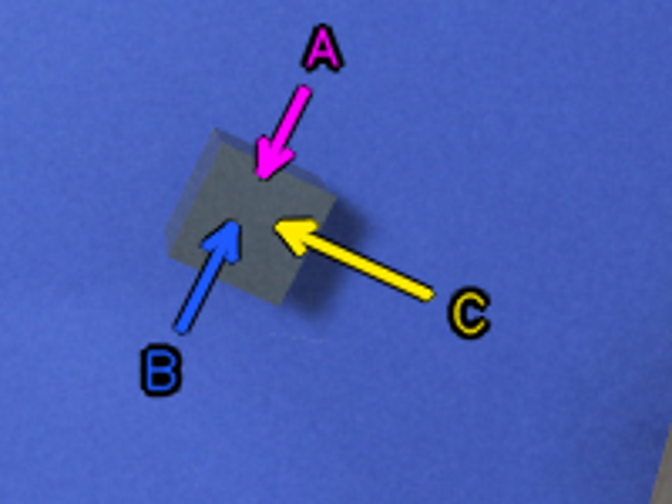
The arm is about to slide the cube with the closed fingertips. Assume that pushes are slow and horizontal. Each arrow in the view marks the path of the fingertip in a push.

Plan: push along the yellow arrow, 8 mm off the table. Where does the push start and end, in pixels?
From (427, 294) to (281, 226)

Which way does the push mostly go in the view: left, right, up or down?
left

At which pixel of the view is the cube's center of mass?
(245, 213)

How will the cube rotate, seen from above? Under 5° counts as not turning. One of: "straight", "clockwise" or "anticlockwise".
straight
